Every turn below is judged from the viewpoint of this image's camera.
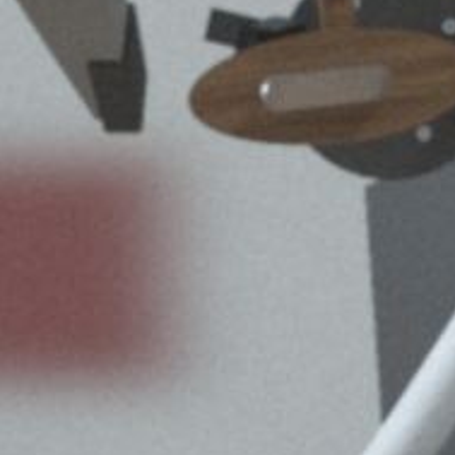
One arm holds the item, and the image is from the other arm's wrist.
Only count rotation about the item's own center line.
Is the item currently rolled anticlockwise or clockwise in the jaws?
anticlockwise
